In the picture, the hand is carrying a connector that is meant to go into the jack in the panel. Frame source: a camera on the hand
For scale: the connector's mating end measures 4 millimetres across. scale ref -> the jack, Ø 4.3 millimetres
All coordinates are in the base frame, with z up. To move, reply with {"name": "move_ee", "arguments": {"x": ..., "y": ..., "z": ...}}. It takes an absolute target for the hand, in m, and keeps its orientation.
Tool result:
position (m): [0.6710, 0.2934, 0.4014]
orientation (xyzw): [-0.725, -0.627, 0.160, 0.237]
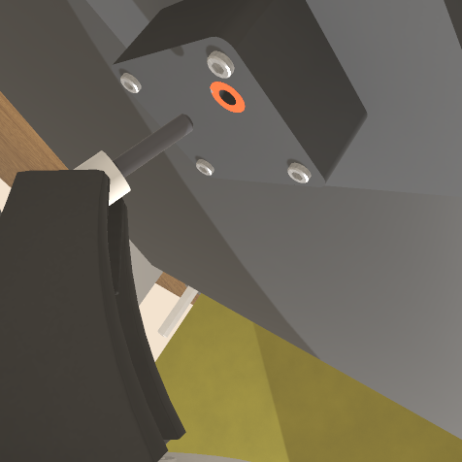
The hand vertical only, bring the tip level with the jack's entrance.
{"name": "move_ee", "arguments": {"x": 0.6710, "y": 0.2934, "z": 0.3921}}
